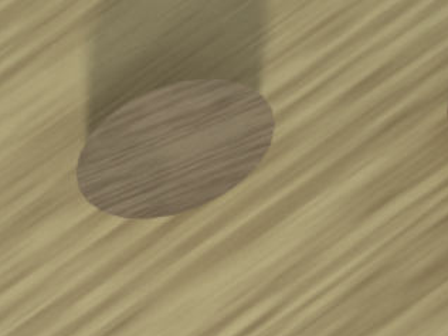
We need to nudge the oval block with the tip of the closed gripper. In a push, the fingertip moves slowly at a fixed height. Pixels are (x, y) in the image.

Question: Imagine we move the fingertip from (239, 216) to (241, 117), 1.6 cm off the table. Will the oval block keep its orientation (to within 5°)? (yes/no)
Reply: no
